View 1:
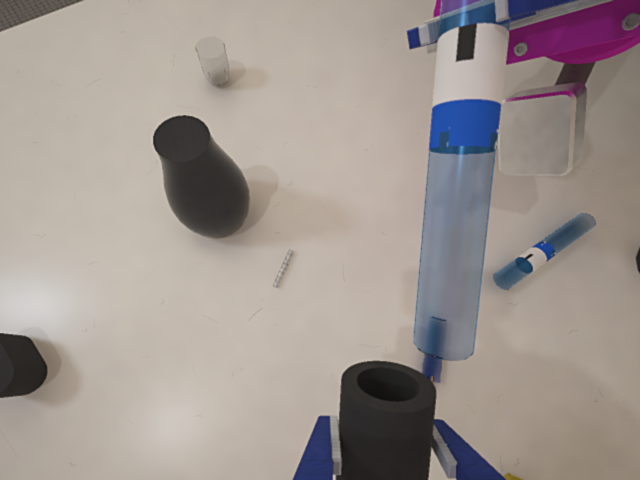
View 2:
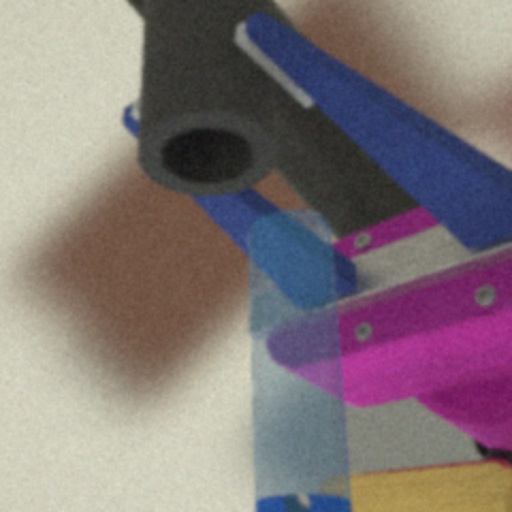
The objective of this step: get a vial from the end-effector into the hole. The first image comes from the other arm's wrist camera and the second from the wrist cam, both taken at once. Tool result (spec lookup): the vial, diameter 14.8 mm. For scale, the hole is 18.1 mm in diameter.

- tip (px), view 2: (289, 228)
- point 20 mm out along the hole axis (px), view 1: (392, 317)
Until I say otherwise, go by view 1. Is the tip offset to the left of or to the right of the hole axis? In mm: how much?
right, 13.4 mm
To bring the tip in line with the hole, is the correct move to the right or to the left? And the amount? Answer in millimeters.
left, 13.4 mm
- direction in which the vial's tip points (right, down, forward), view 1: [-0.05, 0.99, 0.13]
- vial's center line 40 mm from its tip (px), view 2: (299, 443)
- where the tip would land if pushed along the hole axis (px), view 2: (285, 156)
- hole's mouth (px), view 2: (207, 157)
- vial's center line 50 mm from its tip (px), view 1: (461, 147)
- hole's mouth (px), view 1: (387, 383)
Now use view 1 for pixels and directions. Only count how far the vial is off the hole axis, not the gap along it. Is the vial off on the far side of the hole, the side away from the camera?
No
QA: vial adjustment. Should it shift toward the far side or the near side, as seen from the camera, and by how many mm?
Far side, 6.7 mm
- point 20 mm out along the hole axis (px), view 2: (207, 248)
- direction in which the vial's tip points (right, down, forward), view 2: [0.02, -0.91, 0.40]
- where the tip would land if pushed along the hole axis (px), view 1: (436, 406)
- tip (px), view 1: (442, 348)
